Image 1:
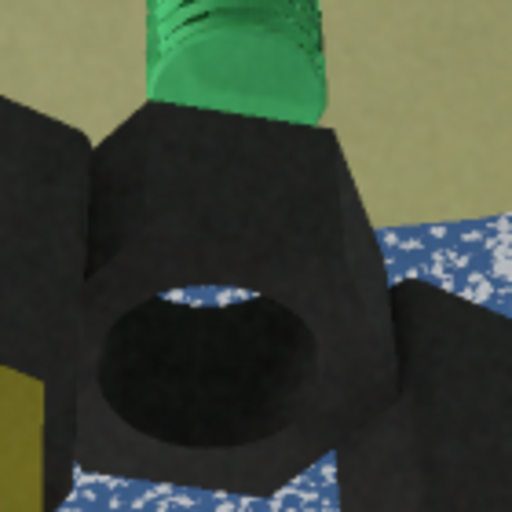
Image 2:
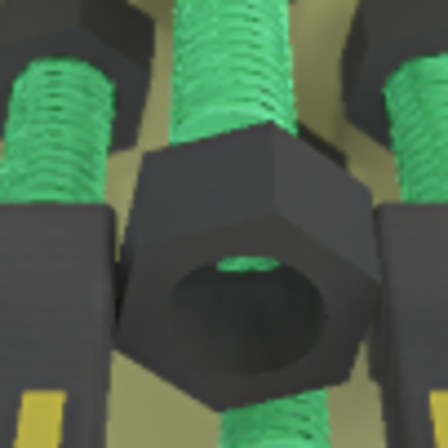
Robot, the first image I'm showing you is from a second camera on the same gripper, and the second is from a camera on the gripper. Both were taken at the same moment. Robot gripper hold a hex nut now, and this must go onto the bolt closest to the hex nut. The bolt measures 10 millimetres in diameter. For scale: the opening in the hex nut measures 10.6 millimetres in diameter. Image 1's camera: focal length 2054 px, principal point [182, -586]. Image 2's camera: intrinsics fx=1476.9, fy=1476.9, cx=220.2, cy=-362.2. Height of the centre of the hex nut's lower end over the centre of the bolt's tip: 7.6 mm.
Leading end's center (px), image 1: [207, 228]
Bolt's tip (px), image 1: [236, 100]
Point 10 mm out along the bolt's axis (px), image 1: [241, 246]
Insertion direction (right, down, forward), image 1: [0.00, -0.41, 0.91]
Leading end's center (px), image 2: [243, 216]
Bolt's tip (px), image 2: [232, 158]
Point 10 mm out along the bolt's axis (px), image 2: [233, 264]
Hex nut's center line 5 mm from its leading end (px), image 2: [244, 273]
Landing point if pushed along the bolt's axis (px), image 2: [242, 138]
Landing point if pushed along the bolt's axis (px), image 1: [206, 119]
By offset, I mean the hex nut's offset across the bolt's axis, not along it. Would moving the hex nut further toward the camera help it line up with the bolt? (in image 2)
No
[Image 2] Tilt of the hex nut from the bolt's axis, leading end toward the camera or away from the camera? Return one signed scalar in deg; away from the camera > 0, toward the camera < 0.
0
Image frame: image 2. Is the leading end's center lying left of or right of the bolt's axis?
Right
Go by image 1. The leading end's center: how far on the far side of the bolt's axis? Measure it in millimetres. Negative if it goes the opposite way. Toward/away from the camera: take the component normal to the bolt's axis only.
1.3
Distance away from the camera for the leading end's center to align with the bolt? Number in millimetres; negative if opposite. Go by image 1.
-1.3
